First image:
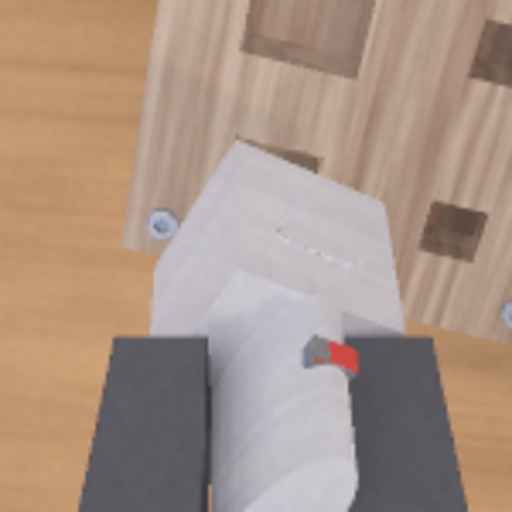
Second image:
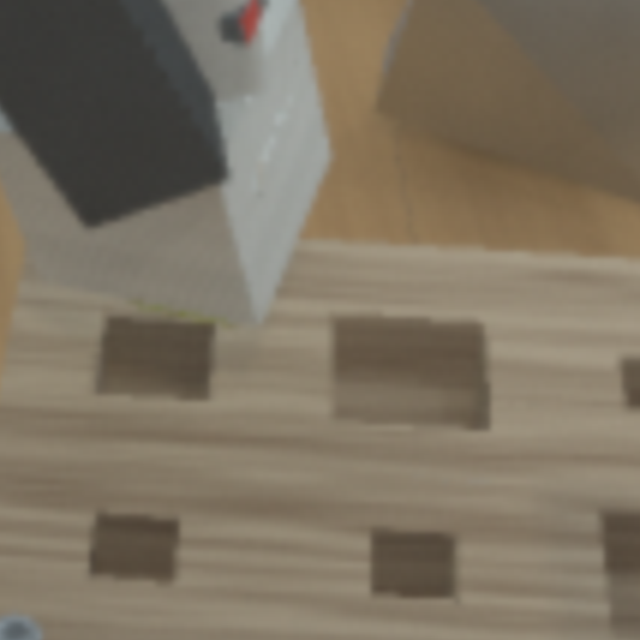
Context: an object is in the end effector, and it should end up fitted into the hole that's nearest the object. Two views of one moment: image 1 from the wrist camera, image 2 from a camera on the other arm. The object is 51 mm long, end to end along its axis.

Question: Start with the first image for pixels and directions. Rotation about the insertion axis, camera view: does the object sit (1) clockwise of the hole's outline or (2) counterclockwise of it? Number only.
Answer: 1
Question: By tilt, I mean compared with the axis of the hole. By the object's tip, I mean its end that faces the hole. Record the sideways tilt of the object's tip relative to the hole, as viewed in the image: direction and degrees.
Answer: Left, 14°
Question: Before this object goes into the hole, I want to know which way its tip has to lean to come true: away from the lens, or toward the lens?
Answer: Away from the lens
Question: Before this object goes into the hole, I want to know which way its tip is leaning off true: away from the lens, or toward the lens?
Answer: Toward the lens
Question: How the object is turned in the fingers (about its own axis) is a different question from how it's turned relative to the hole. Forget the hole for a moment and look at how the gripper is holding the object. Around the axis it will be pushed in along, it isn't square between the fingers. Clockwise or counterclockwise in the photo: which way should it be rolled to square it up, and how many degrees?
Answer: counterclockwise, 29 degrees
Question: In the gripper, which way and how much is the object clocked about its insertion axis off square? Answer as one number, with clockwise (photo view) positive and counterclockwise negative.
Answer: 29°
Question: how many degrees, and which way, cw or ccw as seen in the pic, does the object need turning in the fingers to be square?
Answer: 29° ccw
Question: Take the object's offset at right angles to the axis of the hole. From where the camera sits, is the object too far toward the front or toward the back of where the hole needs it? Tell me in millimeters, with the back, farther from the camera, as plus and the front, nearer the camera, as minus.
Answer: -4.3 mm
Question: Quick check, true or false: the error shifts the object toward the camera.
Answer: True
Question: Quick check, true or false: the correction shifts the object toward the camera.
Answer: False
